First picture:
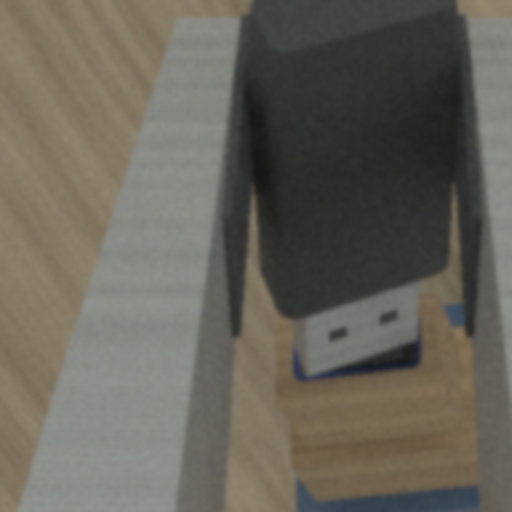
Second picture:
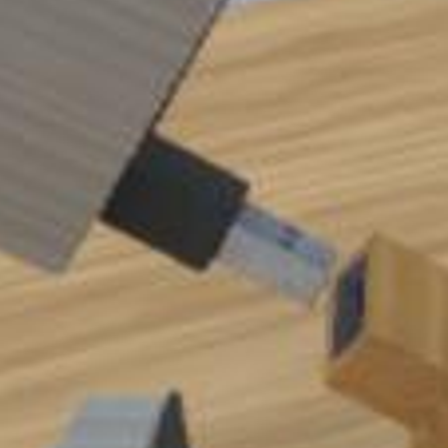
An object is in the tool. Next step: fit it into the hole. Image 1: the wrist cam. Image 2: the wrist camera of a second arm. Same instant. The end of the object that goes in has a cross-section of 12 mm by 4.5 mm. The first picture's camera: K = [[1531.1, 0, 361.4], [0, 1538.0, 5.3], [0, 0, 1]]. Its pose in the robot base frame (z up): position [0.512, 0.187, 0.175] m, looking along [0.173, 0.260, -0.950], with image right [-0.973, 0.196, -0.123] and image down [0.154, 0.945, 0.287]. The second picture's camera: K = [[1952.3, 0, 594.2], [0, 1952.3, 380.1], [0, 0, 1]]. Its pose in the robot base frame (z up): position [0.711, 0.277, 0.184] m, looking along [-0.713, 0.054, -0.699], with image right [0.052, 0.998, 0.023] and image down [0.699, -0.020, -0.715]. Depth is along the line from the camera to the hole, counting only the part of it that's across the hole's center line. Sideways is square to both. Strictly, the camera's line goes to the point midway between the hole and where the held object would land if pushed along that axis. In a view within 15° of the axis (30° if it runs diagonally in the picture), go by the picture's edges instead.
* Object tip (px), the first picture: (355, 341)
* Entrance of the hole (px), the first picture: (356, 347)
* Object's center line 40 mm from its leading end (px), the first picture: (353, 60)
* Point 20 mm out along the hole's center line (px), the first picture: (306, 260)
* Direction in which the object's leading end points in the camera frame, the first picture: [0.00, 0.73, 0.68]
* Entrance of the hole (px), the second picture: (349, 306)
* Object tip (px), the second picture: (325, 278)
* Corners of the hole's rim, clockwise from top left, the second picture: (363, 258), (359, 330), (335, 355), (340, 283)
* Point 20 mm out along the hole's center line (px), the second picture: (195, 226)
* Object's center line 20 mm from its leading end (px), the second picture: (163, 194)
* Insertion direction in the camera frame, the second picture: [0.78, 0.42, 0.47]
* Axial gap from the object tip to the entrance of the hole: 4.1 mm
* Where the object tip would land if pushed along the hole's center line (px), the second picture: (356, 294)
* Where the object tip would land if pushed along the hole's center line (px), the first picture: (364, 357)
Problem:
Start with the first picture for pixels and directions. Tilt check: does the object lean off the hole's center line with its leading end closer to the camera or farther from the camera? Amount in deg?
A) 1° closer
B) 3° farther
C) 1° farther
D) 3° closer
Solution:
D
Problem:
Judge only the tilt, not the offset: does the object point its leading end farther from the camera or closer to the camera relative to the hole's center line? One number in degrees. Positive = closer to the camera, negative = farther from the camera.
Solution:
3
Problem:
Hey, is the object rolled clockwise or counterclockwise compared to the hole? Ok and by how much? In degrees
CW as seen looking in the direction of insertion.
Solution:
Counterclockwise, 22°
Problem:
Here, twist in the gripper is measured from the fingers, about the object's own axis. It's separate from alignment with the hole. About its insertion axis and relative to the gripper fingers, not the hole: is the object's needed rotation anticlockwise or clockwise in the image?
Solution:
clockwise
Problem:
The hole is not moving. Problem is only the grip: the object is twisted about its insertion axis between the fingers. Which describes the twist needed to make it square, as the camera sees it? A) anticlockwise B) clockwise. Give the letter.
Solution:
B
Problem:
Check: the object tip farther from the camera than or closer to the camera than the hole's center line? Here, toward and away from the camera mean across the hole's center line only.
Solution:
Closer
